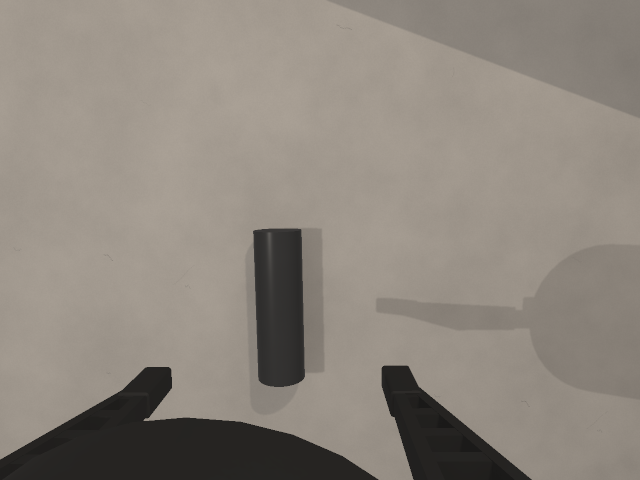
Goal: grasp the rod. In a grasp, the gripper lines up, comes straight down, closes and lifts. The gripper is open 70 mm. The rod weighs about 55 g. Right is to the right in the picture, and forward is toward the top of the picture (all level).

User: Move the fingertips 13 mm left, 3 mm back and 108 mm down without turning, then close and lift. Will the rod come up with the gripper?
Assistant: No.
